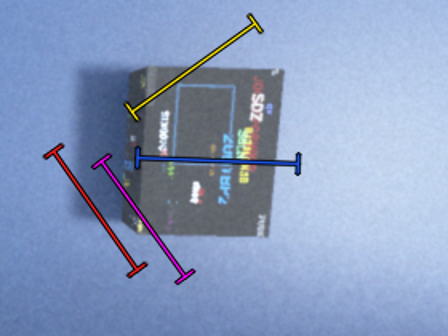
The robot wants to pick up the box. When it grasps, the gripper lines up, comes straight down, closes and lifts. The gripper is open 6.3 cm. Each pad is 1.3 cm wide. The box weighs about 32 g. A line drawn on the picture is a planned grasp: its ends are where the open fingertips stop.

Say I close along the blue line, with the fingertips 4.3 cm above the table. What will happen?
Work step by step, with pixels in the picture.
Open fingertips: (137, 157) and (298, 163)
Way in: clear.
Between the pads: nothing. They close 0.7 cm short of it.
Answer: The fingers miss it, and close on air.
